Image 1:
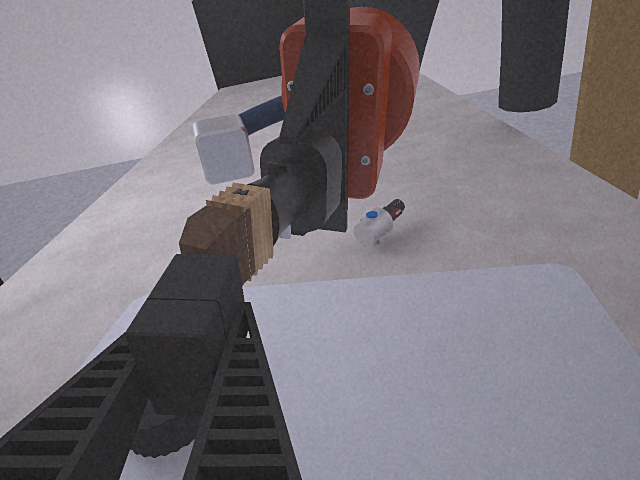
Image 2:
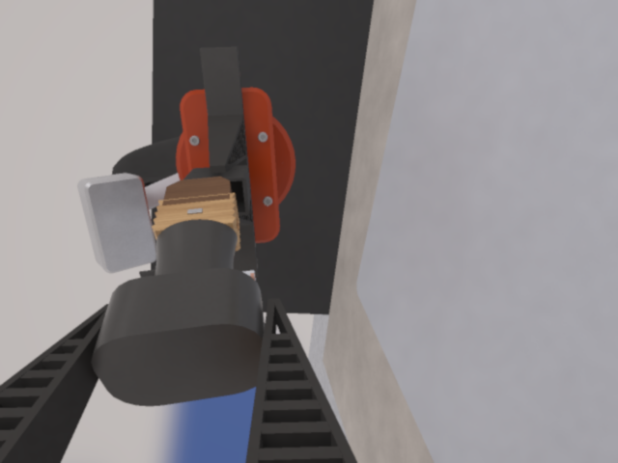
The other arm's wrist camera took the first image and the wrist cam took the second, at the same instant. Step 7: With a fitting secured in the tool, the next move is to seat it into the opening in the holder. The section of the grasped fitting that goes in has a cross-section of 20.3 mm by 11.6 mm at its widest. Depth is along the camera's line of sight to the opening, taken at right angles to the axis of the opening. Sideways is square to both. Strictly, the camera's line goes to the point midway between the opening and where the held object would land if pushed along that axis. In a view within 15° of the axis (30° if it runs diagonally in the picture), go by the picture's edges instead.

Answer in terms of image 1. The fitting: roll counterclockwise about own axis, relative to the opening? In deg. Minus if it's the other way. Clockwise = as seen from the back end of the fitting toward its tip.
+1.2
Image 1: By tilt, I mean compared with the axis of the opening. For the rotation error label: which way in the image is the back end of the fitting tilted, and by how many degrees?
Right, 17.1°
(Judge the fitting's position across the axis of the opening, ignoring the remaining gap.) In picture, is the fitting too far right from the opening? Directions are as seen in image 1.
No
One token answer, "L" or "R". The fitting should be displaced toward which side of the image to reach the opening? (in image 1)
R
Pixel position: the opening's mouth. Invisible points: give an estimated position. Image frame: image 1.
[214, 293]
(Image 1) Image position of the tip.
[196, 270]
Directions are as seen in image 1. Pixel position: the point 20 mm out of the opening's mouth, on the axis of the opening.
[233, 248]
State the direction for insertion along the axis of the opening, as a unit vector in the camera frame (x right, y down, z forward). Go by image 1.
[-0.06, 0.55, -0.83]
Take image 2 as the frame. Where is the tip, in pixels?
[202, 188]
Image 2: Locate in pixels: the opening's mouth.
[215, 198]
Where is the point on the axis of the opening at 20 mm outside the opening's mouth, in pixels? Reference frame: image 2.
[208, 214]
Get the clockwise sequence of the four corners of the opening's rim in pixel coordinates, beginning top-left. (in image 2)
[184, 184], [242, 180], [245, 212], [189, 215]
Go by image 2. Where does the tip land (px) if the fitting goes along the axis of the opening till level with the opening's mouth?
[204, 185]
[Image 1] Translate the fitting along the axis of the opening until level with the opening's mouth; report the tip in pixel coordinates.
[190, 282]
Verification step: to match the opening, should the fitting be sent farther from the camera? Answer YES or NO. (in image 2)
YES
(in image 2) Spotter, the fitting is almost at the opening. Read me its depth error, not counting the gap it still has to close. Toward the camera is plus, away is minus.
+2.6 mm
